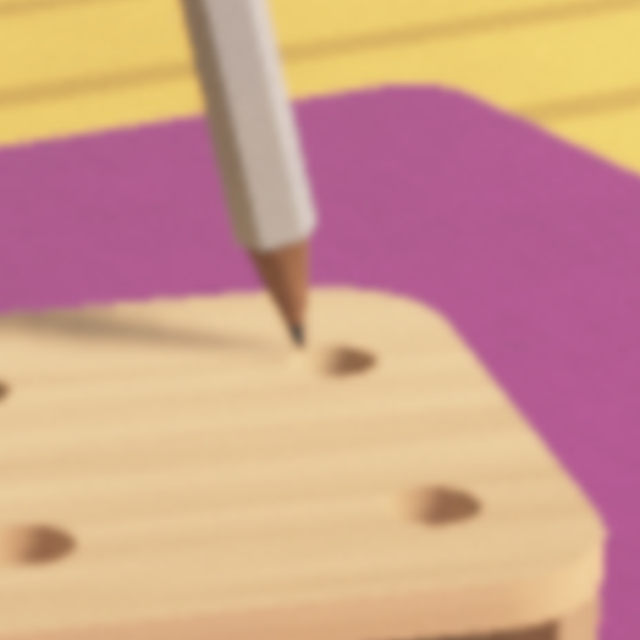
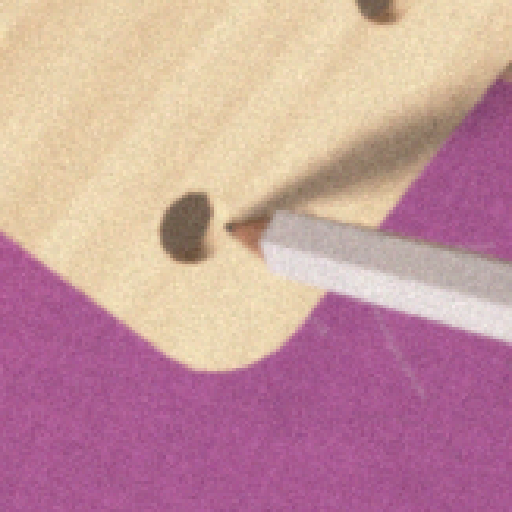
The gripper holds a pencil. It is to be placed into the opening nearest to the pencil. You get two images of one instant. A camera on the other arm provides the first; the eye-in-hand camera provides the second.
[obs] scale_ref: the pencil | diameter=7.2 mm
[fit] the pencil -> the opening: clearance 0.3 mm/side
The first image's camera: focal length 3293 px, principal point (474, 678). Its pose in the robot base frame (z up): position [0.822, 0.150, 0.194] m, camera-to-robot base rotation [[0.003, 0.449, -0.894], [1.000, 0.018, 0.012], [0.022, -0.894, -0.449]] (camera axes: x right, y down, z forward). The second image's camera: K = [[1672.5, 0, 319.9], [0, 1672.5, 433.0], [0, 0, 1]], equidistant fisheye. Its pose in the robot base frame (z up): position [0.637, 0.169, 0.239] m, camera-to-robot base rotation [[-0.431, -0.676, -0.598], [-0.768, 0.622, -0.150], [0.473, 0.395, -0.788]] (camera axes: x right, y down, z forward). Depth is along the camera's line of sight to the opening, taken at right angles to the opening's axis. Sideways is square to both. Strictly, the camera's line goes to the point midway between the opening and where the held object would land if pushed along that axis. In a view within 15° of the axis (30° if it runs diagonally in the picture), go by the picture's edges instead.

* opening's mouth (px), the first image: (333, 361)
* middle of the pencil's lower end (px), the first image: (301, 349)
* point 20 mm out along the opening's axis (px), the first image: (333, 137)
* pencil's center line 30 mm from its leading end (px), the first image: (226, 19)
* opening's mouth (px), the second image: (194, 227)
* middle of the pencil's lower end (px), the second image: (226, 226)
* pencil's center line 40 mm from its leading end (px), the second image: (492, 295)
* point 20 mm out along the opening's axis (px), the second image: (283, 291)
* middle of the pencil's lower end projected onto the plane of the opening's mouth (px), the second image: (225, 226)
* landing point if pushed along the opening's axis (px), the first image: (301, 351)

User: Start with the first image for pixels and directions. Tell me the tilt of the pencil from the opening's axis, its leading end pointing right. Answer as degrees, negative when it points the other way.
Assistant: 11.9

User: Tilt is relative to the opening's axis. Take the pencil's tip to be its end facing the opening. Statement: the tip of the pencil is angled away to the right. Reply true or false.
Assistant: true

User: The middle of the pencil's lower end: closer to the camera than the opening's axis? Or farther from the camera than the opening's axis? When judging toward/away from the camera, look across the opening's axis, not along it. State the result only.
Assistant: farther

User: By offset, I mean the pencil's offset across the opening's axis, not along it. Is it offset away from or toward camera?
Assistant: Away
